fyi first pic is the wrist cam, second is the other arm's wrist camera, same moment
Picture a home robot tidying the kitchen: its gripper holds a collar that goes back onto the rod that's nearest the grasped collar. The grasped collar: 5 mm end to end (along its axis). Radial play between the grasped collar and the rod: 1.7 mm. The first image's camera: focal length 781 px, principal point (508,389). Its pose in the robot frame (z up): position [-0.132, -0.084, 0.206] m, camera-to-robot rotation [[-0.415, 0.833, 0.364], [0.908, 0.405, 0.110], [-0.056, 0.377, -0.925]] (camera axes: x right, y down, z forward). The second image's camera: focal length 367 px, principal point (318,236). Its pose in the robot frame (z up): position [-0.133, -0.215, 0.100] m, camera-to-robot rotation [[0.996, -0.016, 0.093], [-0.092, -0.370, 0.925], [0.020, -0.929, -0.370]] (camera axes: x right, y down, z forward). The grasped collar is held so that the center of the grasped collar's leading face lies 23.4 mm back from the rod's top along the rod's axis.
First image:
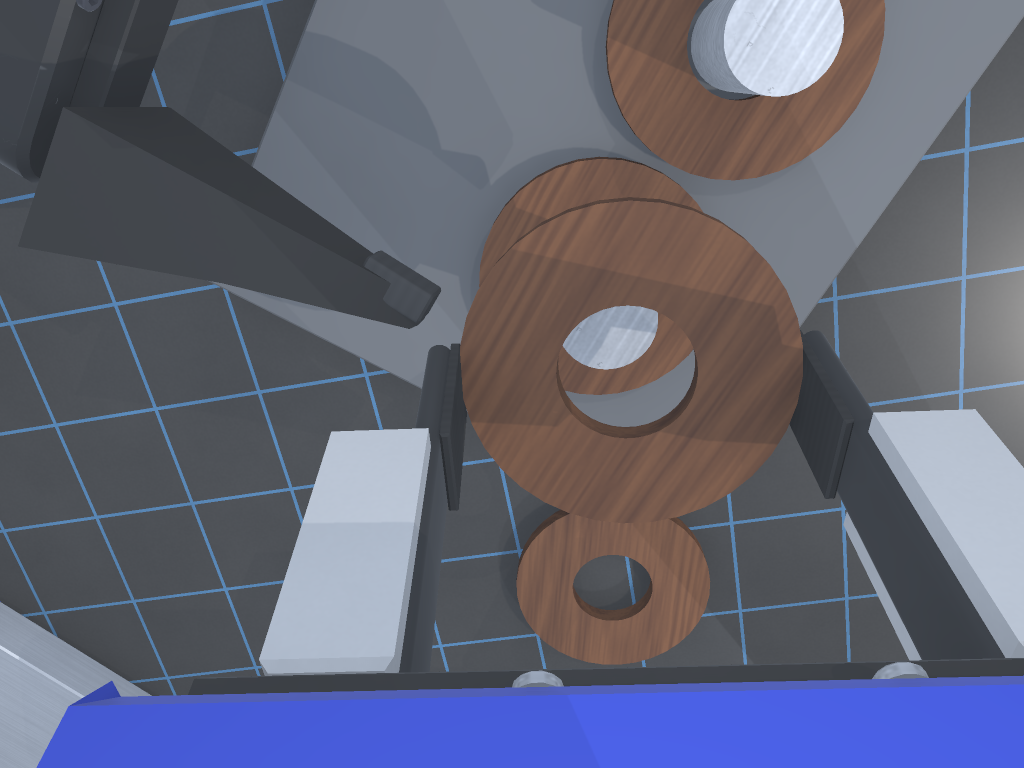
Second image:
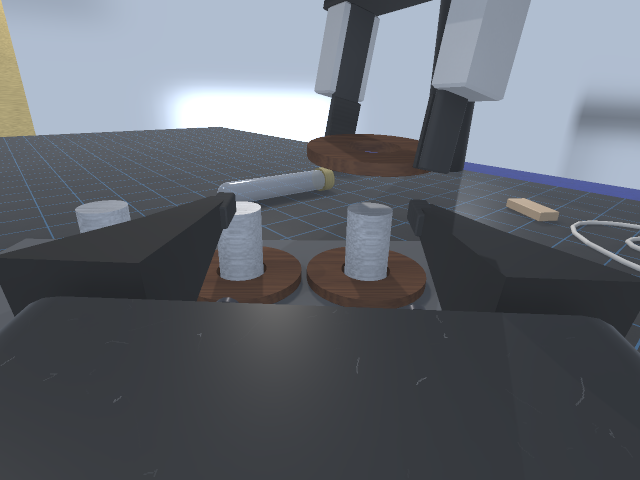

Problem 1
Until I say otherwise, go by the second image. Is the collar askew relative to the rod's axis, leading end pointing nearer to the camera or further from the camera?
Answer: further

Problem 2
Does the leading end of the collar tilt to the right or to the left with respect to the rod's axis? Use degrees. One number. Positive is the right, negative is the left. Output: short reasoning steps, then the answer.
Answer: Leading end at (372,157)
10 mm back along its center line: (374,135)
If it were straight, that would be at (374,135)
The difference has a component of 0.4 px to the right
At about 2.29 px/mm, that's 0.4 / 2.29 = 0.2 mm
Its back end leans asin(0.2 / 10) = 1° that way, so its leading end points to the left
Answer: -1

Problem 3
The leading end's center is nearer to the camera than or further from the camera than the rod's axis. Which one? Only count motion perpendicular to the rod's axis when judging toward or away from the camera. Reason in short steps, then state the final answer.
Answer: The second image: leading end at (372,157), rod at (370,208)
The first image: leading end at (625,364), rod at (606,322)
Let g be the gap along the axis, d the offset away from the second image's camera, and s the offset to the right in the second image
s ≈ -0.7 mm
In the second image it looks 23.0 mm out along the axis: 0.96 g + 0.29 d = 23.0
In the first image it looks 8.2 mm out along the axis: 0.3 g + 0.75 d + 0.58 s = 8.2
Solving: g = 23.3 mm, d = 2.2 mm
Answer: further
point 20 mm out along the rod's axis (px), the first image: (613,354)
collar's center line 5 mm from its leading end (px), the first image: (626,373)
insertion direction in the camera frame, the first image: [0.06, -0.38, 0.92]
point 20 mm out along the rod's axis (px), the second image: (373,166)
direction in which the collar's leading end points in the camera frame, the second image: [-0.03, 0.90, 0.44]
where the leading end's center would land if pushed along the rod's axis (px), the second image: (368,207)
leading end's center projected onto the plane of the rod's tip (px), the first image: (616,325)
